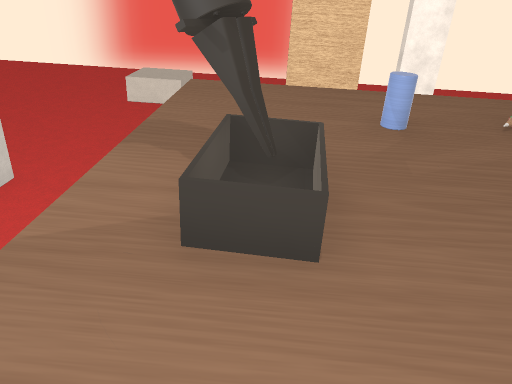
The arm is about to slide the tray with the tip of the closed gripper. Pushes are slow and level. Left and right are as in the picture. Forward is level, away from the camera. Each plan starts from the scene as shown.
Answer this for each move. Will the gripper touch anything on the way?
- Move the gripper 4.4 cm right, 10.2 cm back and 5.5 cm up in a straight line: No.
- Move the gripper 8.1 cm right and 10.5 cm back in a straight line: Yes.
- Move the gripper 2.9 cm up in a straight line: No.
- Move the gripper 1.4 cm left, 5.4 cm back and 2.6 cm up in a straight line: No.
